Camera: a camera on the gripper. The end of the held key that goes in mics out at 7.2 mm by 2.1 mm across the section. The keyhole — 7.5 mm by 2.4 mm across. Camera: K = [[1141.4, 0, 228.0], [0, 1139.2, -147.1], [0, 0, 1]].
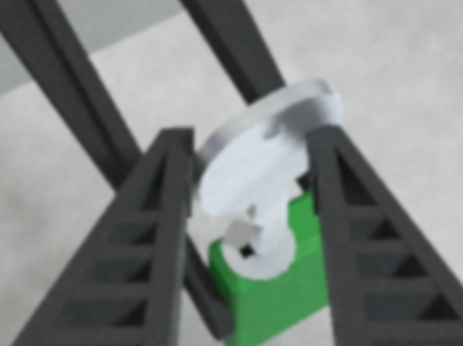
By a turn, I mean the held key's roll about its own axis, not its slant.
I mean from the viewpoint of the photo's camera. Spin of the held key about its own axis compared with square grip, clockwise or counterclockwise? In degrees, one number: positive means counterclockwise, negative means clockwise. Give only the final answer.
+30.4
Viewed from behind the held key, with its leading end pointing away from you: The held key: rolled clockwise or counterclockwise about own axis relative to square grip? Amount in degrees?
30.4 degrees counterclockwise
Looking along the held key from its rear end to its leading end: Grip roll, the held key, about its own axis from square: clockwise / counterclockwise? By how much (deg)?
30.4 degrees counterclockwise
